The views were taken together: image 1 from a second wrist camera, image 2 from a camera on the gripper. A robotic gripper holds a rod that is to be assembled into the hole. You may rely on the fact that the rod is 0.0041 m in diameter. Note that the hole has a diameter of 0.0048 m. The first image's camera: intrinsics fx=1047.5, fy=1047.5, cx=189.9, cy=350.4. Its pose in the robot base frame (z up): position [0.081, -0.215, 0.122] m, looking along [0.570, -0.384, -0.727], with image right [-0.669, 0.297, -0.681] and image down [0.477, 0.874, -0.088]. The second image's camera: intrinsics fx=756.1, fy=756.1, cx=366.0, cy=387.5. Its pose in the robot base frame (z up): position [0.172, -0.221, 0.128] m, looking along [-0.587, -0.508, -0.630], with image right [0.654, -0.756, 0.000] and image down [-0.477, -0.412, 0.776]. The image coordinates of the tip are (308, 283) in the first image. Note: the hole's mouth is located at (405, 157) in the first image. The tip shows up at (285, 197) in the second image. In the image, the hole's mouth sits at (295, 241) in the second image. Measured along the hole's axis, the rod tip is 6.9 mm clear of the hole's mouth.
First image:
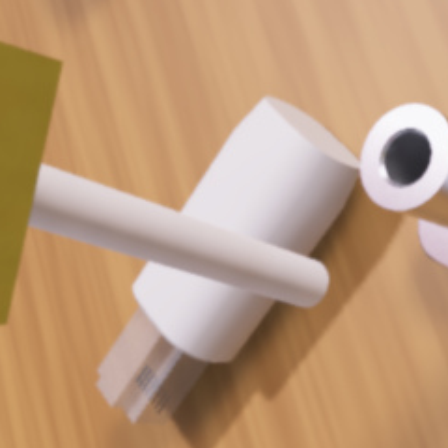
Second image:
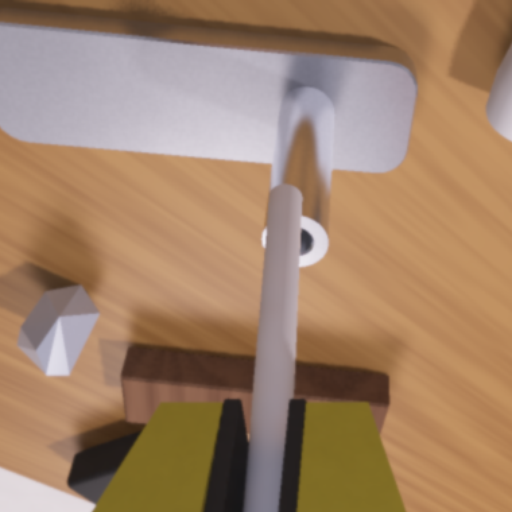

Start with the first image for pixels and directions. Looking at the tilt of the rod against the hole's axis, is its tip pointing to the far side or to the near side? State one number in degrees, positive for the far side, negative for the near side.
-1
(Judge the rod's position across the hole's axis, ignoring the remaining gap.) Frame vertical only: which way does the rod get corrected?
Toward the top
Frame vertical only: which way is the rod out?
Toward the bottom
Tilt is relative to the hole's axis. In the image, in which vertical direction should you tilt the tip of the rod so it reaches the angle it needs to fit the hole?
Up
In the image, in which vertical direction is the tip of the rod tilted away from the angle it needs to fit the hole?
Down
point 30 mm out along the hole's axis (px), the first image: (166, 57)
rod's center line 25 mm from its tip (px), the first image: (89, 212)
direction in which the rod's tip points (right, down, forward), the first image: [0.68, 0.15, 0.72]
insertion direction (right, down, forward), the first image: [0.68, 0.09, 0.73]
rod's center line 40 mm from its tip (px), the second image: (267, 486)
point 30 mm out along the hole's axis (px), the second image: (280, 410)
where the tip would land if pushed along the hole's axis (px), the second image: (289, 164)
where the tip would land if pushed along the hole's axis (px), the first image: (354, 294)
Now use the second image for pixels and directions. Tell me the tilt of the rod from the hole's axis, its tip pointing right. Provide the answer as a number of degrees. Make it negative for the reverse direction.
-2
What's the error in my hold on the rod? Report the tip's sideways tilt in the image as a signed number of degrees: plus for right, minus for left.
-2°
